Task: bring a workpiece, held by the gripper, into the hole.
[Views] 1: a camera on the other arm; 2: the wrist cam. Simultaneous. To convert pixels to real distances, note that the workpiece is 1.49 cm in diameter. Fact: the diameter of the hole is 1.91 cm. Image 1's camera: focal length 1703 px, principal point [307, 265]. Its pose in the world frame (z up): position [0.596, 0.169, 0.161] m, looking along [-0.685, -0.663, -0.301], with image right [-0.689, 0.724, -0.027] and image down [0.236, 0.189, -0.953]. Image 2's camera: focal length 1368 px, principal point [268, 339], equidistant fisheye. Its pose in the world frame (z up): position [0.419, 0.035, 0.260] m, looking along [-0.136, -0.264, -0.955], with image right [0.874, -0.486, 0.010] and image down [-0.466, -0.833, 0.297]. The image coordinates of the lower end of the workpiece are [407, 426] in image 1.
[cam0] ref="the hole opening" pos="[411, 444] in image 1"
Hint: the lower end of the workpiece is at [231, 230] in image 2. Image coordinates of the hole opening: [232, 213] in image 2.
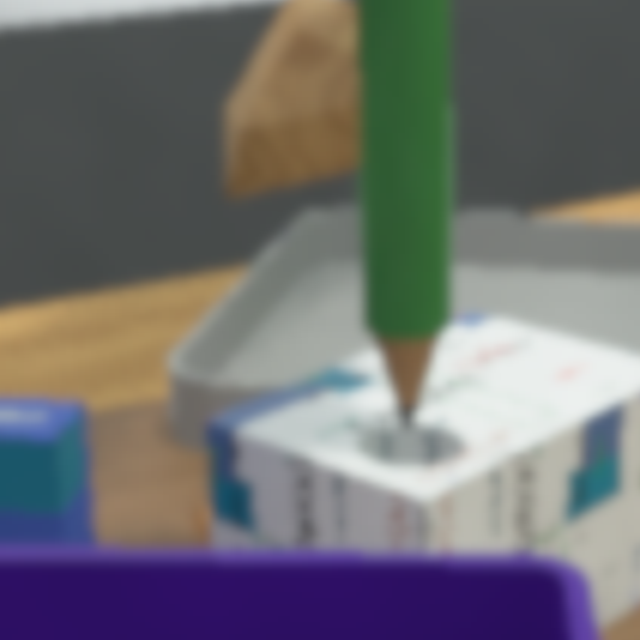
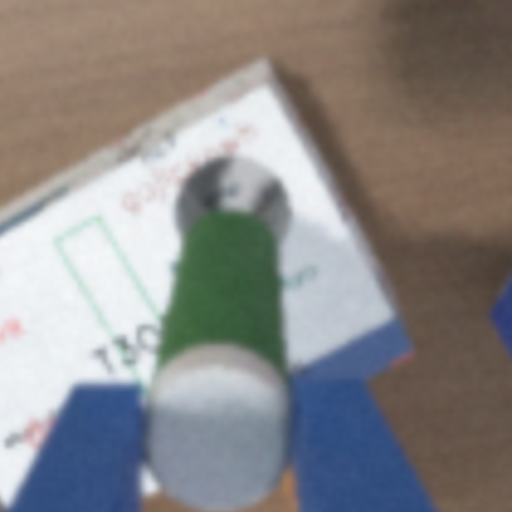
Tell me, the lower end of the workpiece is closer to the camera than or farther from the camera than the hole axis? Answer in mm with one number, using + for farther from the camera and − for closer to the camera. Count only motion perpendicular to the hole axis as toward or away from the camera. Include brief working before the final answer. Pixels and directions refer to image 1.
Image 1: leading end at [407, 426], hole at [411, 444]
Image 2: leading end at [231, 230], hole at [232, 213]
Let g be the gap along the axis, d the offset away from image 1's camera, and s the offset to the right in image 1
s ≈ -0.6 mm
In image 1 it looks 3.1 mm out along the axis: 0.92 g + 0.4 d = 3.1
In image 2 it looks 2.7 mm out along the axis: 0.21 g + 0.94 d - 0.27 s = 2.7
Solving: g = 2.4 mm, d = 2.2 mm
Answer: 2.2
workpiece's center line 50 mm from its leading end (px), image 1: [405, 139]
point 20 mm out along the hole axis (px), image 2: [230, 242]
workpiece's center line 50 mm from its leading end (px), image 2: [225, 320]
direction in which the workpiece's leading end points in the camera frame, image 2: [-0.01, -0.30, 0.95]
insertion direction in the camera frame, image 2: [-0.01, -0.30, 0.95]
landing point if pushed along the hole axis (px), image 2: [231, 227]
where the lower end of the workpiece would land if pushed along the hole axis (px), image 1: [408, 439]
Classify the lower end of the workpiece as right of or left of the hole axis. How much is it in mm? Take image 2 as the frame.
left, 0.1 mm
